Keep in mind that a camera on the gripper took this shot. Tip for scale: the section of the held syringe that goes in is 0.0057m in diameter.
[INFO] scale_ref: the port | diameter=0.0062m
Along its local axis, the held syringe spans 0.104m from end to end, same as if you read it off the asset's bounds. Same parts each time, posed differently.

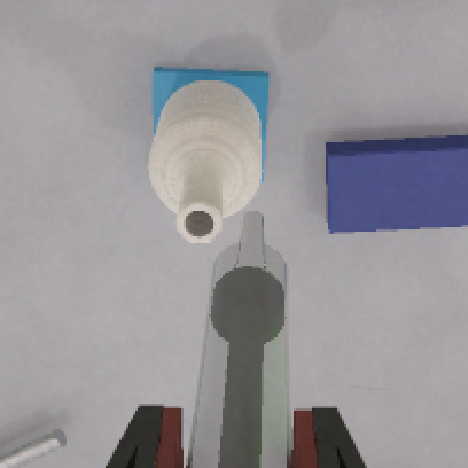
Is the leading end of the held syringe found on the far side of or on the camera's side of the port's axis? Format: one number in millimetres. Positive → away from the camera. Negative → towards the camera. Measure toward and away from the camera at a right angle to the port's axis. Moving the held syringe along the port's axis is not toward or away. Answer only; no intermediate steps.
-1.7
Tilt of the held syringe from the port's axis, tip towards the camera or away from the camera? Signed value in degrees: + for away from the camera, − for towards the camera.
-1
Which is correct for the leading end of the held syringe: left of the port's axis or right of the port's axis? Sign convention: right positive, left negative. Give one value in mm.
11.2
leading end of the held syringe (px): [253, 220]
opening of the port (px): [199, 223]

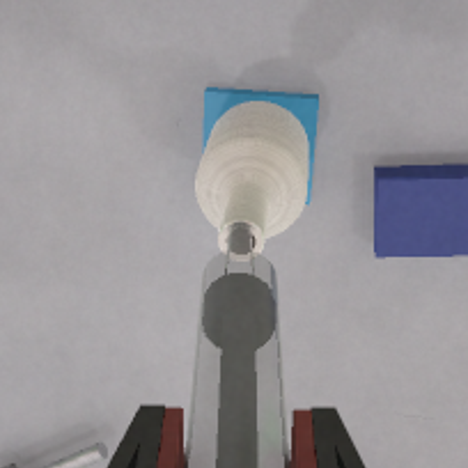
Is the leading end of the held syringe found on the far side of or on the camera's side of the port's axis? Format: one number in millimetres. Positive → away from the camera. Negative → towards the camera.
-2.7
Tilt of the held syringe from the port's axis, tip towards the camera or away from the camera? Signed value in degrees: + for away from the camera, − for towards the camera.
0
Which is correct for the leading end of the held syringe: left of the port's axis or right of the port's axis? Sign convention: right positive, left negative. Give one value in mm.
-0.6
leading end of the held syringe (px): [240, 230]
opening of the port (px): [240, 241]

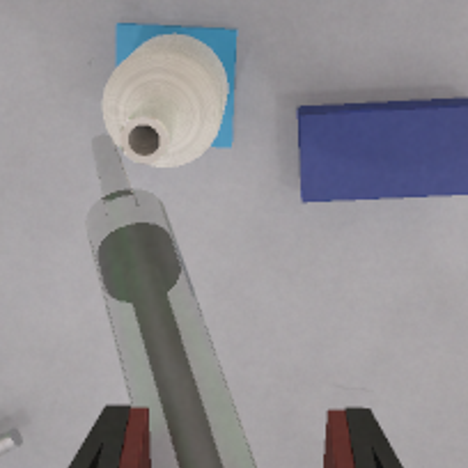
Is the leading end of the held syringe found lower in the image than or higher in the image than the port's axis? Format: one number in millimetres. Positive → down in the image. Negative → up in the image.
-0.1
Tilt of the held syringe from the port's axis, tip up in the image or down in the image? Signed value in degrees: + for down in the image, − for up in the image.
-24
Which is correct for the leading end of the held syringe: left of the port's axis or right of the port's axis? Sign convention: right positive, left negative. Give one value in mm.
-7.4
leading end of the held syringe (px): [102, 144]
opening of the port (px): [143, 140]

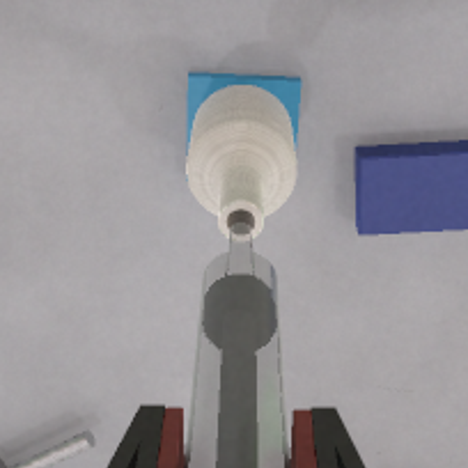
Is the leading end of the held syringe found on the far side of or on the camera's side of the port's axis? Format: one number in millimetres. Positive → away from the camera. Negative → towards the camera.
0.0
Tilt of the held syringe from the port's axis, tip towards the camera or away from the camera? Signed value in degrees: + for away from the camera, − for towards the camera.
0
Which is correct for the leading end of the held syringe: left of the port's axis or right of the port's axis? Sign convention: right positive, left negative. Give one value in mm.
0.0
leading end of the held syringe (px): [240, 232]
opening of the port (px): [240, 222]
